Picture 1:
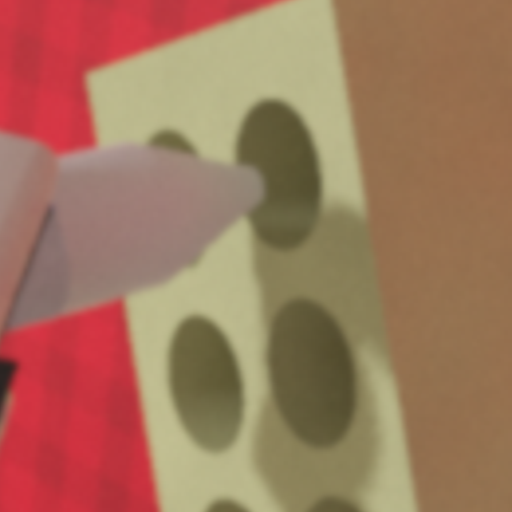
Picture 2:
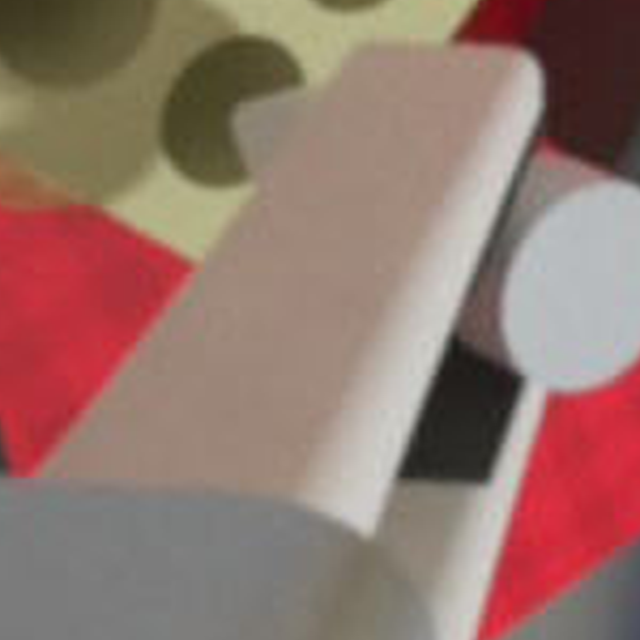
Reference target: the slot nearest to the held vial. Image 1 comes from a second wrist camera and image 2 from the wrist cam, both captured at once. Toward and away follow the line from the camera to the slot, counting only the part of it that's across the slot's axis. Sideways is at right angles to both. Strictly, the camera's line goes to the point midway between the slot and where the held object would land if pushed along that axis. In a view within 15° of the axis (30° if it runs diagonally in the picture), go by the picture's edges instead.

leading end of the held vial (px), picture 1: x=253, y=185
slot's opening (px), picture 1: x=276, y=174
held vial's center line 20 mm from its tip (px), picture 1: x=81, y=230
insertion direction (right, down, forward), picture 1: [0.76, -0.15, 0.63]
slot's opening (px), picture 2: x=236, y=112
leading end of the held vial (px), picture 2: x=249, y=119
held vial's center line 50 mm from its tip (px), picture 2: x=579, y=281
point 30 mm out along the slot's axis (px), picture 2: x=432, y=232
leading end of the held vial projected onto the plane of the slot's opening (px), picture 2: x=231, y=108
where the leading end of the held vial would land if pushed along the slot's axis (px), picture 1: x=277, y=182
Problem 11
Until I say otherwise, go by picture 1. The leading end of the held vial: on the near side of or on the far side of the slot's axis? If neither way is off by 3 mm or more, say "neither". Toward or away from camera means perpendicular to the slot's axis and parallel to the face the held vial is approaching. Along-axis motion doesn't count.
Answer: neither
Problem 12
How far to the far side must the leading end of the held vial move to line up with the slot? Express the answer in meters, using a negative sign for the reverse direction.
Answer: 0.0000
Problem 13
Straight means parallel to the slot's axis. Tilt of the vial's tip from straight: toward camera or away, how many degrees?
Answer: Toward, 2.5°
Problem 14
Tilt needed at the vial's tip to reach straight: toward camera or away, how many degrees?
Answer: Away, 2.5°
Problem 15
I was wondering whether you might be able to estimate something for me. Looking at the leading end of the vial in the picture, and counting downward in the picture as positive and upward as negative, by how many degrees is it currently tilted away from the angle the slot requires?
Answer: -6.6°
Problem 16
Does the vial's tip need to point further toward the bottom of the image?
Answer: Yes
